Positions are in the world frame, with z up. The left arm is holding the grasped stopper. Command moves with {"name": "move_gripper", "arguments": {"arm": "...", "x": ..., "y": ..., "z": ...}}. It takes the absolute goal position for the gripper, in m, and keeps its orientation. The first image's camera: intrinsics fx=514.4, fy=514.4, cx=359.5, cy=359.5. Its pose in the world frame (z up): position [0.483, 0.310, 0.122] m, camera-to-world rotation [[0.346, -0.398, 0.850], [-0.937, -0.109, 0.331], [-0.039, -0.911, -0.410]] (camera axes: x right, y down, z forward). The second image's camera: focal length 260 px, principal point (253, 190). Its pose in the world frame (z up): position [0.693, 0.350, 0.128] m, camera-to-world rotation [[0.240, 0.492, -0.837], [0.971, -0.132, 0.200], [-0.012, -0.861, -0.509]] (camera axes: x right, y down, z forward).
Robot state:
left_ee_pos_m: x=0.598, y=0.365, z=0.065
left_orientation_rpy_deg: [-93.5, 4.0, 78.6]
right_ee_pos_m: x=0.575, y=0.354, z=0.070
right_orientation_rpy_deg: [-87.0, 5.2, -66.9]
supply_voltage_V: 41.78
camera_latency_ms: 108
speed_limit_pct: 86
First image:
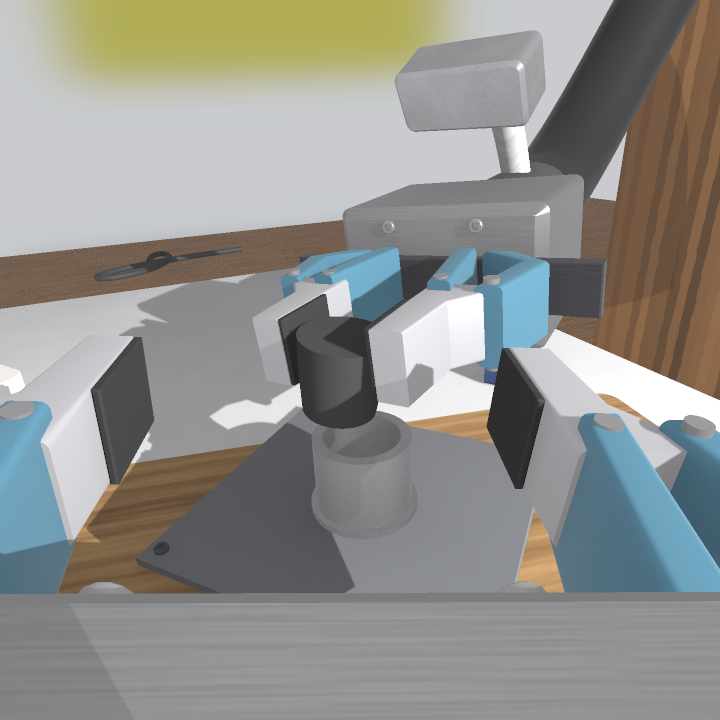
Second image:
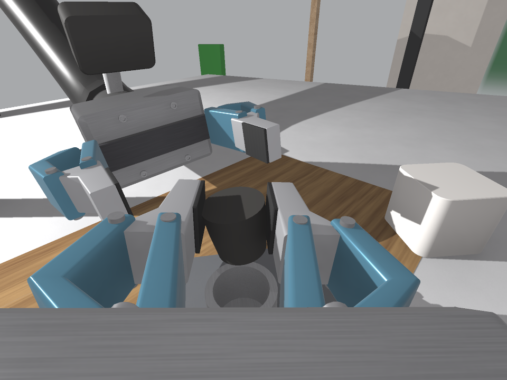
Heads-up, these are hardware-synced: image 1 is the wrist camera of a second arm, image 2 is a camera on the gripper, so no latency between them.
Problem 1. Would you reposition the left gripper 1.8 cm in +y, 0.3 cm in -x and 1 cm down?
{"name": "move_gripper", "arguments": {"arm": "left", "x": 0.595, "y": 0.383, "z": 0.055}}
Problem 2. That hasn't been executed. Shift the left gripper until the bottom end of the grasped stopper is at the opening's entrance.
{"name": "move_gripper", "arguments": {"arm": "left", "x": 0.608, "y": 0.362, "z": 0.050}}
